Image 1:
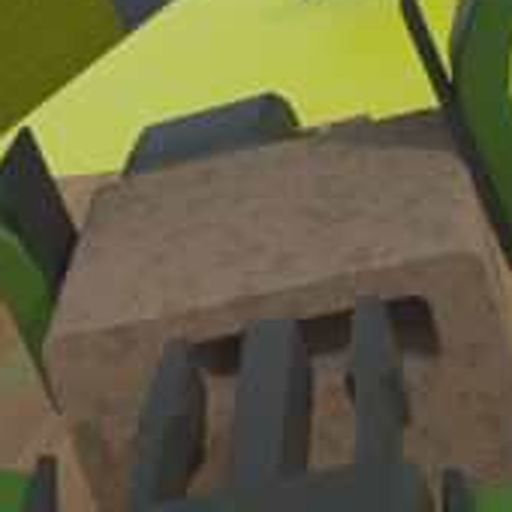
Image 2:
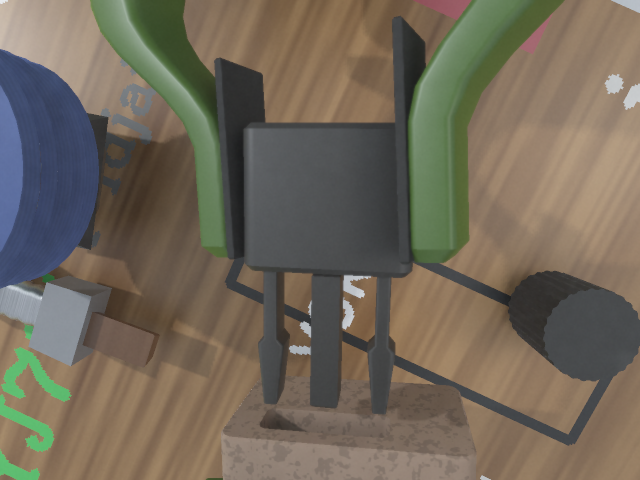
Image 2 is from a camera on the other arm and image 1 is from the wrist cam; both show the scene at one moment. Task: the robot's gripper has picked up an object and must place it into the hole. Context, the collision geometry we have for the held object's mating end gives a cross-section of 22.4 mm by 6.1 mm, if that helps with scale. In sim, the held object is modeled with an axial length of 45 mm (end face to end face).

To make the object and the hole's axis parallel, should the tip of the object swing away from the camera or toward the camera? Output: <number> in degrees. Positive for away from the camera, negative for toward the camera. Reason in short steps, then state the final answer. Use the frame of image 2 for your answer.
If it were straight, the object would be seen about 63° from end-on
It's seen about 62° from end-on
Its rear end leans 63 - 62 = 1° toward the camera, so its tip points away from the camera
Answer: -1
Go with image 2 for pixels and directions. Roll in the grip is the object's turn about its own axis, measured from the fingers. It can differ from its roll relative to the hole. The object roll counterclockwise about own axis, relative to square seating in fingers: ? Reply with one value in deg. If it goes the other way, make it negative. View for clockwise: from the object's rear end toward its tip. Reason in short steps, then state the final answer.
Across its tip, its midline runs from (267, 394) to (386, 405)
Square in the fingers, that would run from (275, 386) to (382, 415)
So it's rolled about 19° counterclockwise
Answer: 19
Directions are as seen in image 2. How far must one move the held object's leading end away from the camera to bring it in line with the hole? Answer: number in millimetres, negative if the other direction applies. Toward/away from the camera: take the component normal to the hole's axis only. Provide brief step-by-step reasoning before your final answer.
Image 2: tip at (325, 399), hole at (325, 422)
Image 1: tip at (281, 346), hole at (314, 352)
Let g be the gap along the axis, d the offset away from image 2's camera, and s the offset to the right in image 2
s ≈ 0.2 mm
In image 2 it looks 3.5 mm out along the axis: 0.87 g + 0.48 d = 3.5
In image 1 it looks -3.0 mm across the axis (right is positive): 0.44 d - 0.9 s = -3.0
Solving: g = 7.6 mm, d = -6.4 mm
Answer: 6.4
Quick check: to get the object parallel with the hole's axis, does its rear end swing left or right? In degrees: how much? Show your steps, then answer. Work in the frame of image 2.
Tip at (325, 399)
30 mm back along its center line: (329, 223)
If it were straight, that would be at (323, 223)
The difference has a component of 6.2 px right
At about 6.25 px/mm, that's 6.2 / 6.25 = 1.0 mm
Its rear end leans asin(1.0 / 30) = 2° that way, so its tip points left
Answer: left, 2 deg
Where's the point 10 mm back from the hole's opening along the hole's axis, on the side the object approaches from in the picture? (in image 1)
(314, 422)
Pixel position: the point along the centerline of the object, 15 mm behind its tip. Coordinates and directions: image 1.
(268, 460)
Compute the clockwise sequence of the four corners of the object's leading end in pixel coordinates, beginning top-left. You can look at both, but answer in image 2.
(272, 386), (386, 396), (386, 414), (263, 403)
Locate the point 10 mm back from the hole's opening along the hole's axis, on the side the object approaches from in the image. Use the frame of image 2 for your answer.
(324, 370)
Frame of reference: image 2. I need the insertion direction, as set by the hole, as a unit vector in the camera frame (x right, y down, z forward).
[0.02, 0.99, 0.12]
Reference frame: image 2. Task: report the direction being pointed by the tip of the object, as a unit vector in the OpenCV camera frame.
[-0.02, 0.99, 0.15]
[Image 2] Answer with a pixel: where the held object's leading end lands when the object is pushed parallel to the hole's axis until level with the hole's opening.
(326, 441)
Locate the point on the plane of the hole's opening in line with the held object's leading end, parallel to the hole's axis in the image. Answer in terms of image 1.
(283, 297)
